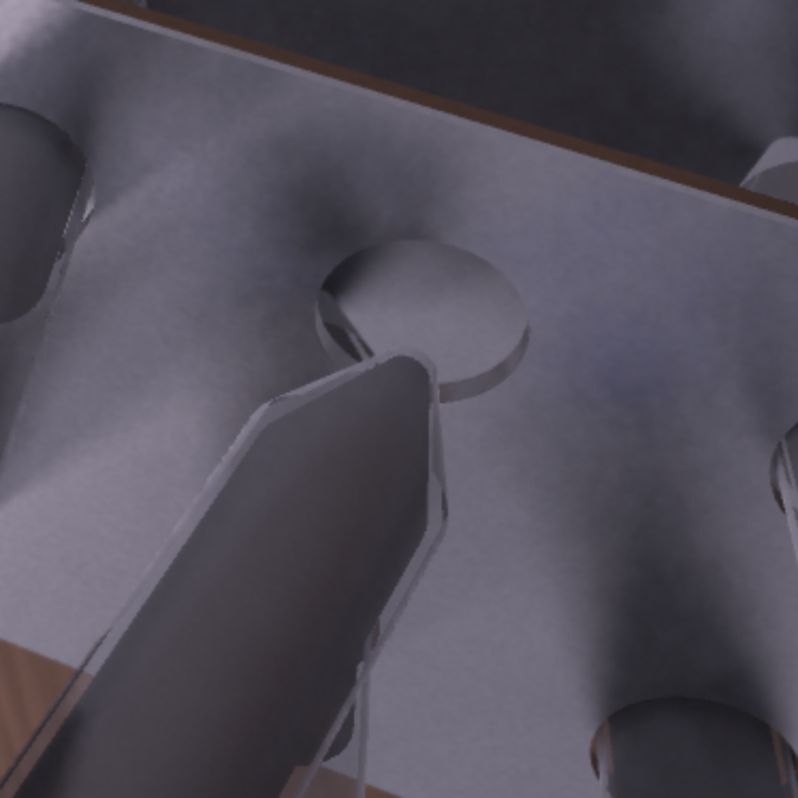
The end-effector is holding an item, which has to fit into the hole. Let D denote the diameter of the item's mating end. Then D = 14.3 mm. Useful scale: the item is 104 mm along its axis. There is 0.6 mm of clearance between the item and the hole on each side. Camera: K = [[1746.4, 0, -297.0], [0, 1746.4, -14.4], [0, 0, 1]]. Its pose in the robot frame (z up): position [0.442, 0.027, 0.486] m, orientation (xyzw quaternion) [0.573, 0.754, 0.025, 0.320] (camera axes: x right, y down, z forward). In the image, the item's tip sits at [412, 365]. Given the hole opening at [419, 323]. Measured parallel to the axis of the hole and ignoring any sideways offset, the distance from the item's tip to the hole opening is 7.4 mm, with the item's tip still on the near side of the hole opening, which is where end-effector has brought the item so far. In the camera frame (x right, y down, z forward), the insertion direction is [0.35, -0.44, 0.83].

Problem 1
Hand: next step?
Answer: Tilt the item's rear end 20° to the right and 5° nearer to the camera, pivoting on its tip. Move the item 1.5 mm further from the camera. Then push it straight in.

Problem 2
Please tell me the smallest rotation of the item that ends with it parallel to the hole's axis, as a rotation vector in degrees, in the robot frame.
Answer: [-17, -10, 1]

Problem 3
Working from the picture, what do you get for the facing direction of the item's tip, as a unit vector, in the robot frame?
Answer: [-0.18, 0.19, -0.97]

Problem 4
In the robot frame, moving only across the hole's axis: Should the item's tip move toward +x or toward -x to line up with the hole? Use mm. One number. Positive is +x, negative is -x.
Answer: 1.3

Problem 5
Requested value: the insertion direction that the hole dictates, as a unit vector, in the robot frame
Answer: [0.00, -0.11, -0.99]

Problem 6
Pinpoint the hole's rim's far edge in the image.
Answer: [418, 402]

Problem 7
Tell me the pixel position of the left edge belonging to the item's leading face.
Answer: [388, 357]

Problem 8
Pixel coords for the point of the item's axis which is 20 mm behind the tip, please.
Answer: [300, 547]

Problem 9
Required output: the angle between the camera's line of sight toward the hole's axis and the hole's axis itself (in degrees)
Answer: 36

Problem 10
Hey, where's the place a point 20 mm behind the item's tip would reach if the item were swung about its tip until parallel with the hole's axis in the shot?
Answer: [408, 557]

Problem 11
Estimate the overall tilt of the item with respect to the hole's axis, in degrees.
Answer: 20
